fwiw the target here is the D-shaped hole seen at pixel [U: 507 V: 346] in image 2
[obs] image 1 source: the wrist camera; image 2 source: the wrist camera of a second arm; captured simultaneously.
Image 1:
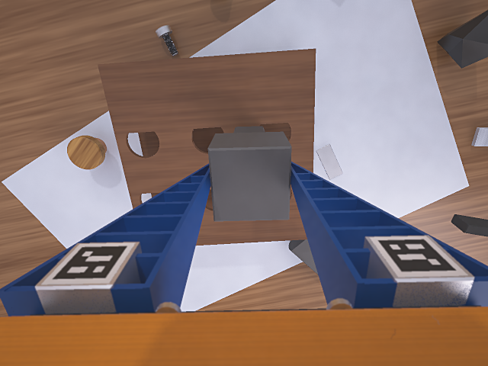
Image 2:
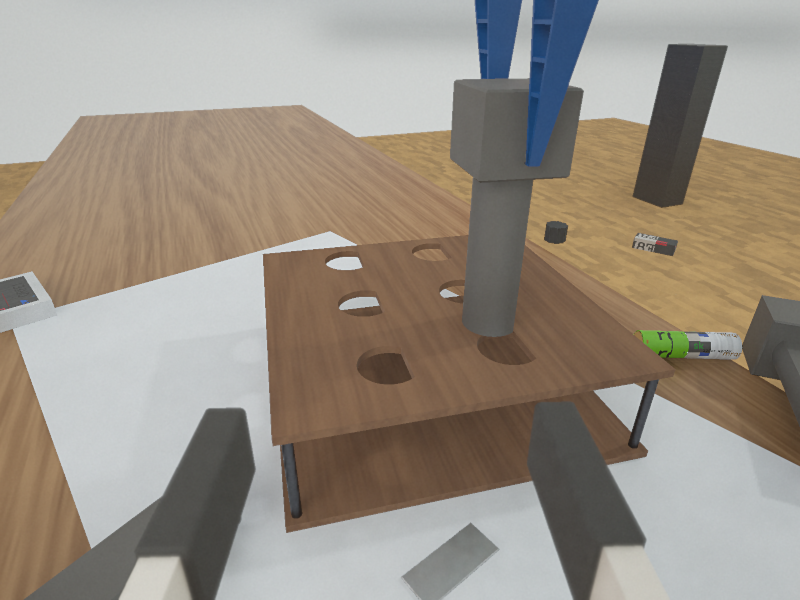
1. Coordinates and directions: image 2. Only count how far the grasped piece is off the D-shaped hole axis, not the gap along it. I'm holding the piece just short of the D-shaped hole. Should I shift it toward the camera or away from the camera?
I should shift it toward the camera.

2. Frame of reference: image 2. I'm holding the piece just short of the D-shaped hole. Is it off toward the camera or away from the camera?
It's off away from the camera.

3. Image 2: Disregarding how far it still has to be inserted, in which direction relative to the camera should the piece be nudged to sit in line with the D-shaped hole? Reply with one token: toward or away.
toward

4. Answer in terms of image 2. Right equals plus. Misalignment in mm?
-11 mm
